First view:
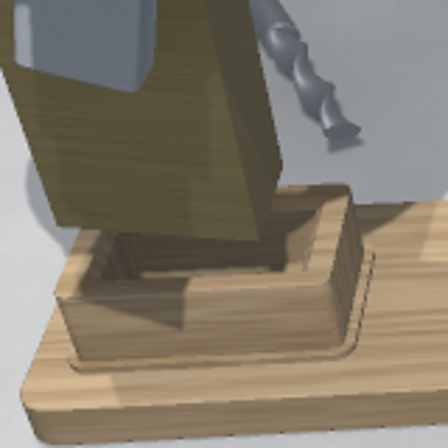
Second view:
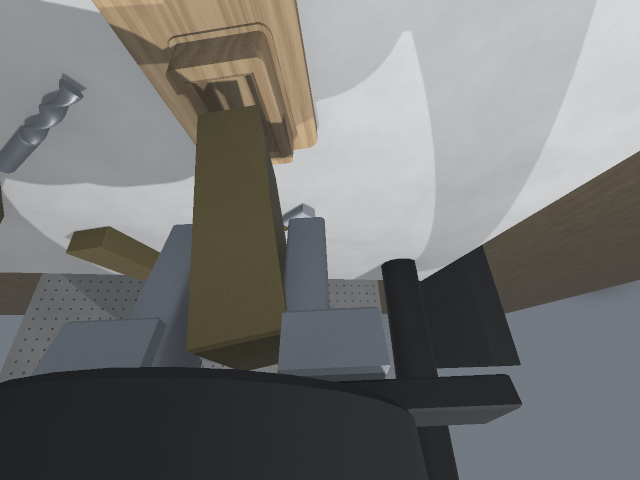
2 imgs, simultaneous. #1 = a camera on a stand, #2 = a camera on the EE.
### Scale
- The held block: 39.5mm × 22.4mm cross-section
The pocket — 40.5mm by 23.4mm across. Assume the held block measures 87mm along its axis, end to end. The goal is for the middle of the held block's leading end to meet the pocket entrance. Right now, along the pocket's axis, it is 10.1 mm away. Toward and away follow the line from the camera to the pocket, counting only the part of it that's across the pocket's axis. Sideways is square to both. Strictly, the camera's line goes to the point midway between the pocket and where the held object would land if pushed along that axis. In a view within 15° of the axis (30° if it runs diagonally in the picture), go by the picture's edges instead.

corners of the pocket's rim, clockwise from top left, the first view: (120, 210), (315, 202), (298, 266), (94, 276)
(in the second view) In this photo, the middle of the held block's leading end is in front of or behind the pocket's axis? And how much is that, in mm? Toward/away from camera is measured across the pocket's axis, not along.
behind, 4 mm
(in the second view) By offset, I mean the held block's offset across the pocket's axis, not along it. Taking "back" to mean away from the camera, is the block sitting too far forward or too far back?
too far back
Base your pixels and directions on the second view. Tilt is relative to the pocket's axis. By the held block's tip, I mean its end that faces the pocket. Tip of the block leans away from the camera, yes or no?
Yes
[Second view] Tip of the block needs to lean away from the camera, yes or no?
No
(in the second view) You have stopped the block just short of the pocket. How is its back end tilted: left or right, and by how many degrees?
Right, 7°
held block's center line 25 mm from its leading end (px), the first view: (147, 105)
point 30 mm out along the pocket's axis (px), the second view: (233, 179)
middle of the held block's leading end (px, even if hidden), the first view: (174, 198)
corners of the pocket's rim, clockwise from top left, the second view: (190, 86), (250, 78), (277, 154), (233, 159)
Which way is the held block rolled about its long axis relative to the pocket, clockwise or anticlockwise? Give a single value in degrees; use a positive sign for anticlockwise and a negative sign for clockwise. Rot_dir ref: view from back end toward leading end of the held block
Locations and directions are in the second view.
-5
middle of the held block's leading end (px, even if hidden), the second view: (242, 149)
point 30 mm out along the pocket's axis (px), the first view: (170, 113)
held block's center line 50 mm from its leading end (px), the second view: (250, 244)
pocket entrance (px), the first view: (207, 237)
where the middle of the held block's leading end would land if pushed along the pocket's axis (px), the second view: (244, 133)
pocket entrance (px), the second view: (240, 125)
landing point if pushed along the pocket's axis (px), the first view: (186, 239)
